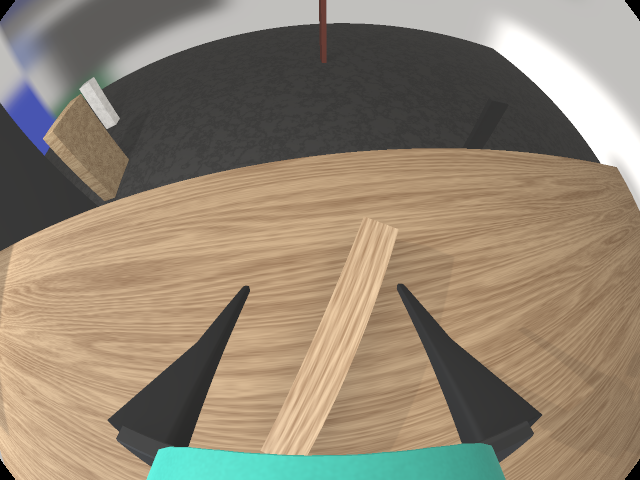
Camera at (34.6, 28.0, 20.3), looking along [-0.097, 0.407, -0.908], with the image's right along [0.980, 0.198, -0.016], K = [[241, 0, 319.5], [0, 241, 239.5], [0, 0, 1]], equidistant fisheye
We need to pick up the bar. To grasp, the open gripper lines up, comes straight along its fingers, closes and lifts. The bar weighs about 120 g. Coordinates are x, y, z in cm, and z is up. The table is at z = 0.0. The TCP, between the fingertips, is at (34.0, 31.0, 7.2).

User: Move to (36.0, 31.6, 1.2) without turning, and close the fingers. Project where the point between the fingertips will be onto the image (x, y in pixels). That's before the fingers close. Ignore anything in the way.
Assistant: (349, 303)

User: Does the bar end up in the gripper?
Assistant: Yes.

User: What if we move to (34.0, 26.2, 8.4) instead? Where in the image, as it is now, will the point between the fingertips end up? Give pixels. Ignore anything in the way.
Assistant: (303, 377)

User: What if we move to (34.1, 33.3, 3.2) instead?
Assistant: (330, 271)
